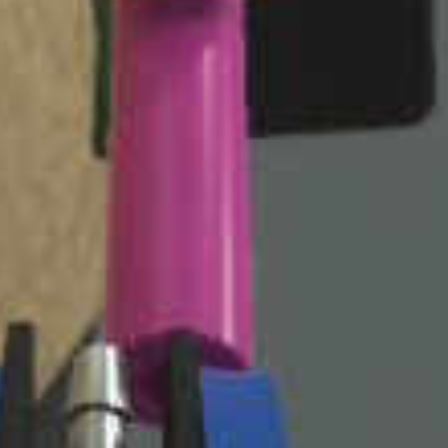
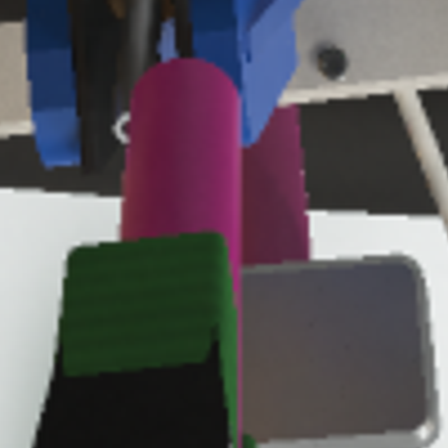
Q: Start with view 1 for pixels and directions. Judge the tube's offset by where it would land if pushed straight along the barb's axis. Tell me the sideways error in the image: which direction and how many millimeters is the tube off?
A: Right, 5.3 mm
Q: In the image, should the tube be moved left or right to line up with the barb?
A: Left
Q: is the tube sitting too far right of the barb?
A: yes
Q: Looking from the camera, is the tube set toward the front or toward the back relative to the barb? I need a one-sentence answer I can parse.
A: It is set toward the back.
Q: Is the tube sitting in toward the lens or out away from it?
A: out
